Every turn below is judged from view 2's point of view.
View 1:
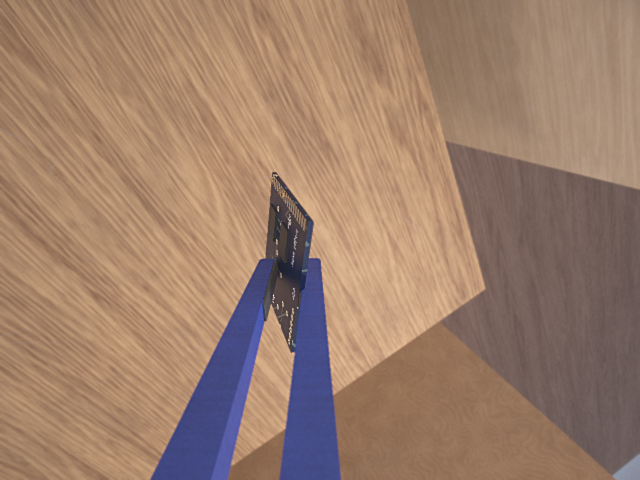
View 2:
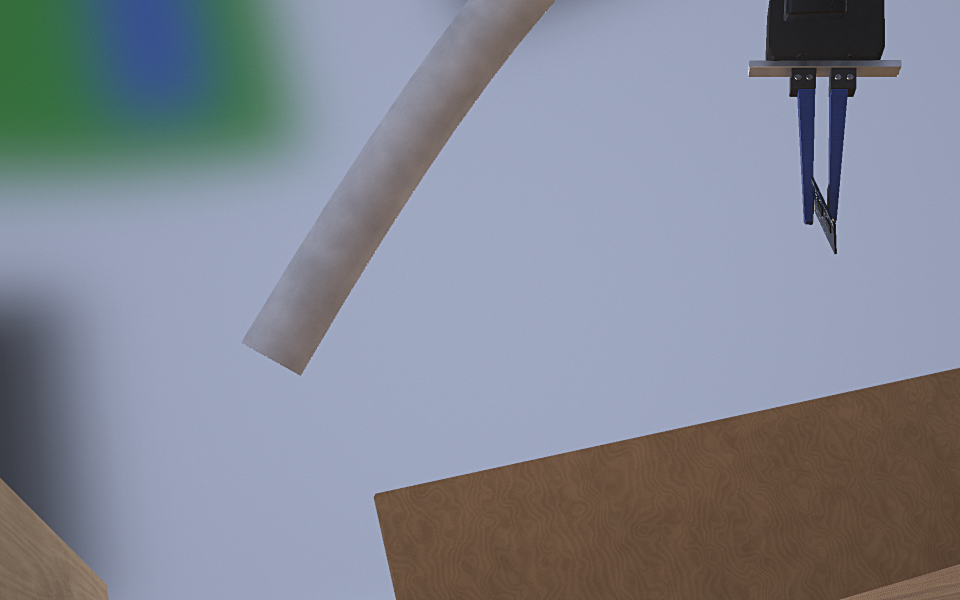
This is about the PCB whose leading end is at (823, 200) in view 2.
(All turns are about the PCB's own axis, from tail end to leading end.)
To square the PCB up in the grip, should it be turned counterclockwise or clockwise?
Clockwise

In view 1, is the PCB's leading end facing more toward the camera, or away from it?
Toward

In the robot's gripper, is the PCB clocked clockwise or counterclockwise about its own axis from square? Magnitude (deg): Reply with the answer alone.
Counterclockwise, 21.8°
